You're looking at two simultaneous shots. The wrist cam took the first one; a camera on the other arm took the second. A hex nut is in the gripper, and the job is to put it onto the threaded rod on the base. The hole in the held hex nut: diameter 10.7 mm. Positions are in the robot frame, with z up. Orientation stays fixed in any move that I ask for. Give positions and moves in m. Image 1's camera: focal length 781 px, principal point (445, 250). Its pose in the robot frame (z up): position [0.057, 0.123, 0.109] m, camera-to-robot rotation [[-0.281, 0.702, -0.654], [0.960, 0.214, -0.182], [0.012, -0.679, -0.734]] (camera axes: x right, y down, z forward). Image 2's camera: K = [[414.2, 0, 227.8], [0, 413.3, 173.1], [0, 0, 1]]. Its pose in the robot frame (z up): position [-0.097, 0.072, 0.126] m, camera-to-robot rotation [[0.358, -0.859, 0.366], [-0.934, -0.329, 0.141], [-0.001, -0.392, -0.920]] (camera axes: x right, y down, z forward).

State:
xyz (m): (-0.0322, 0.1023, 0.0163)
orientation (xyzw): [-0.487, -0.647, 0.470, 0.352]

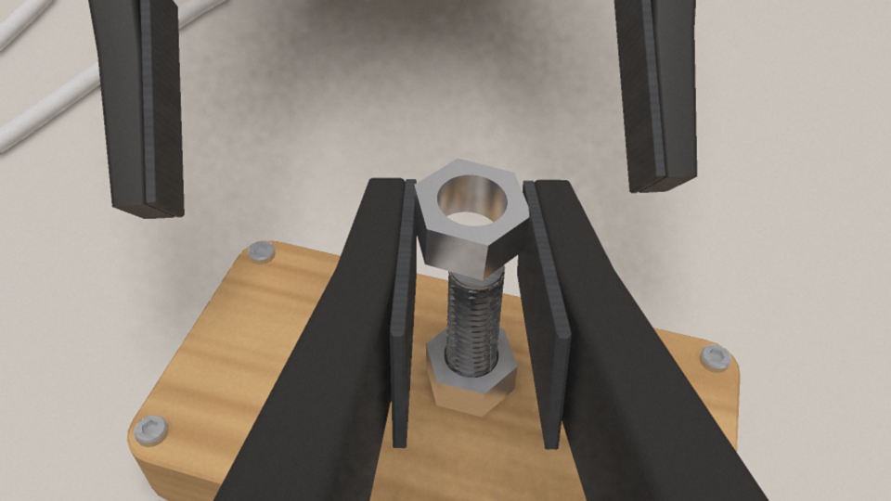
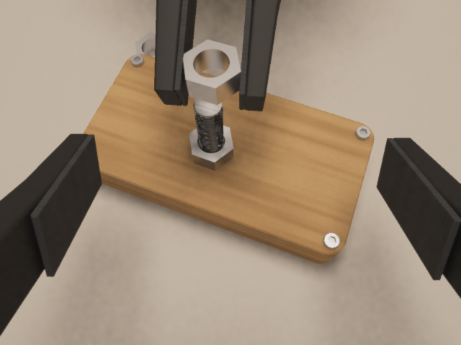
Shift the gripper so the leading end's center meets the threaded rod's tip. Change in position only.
(-0.0027, 0.0012, -0.0096)
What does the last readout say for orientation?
[-0.487, -0.647, 0.470, 0.352]
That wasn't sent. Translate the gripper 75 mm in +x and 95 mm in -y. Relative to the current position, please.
(0.0750, -0.0950, 0.0000)
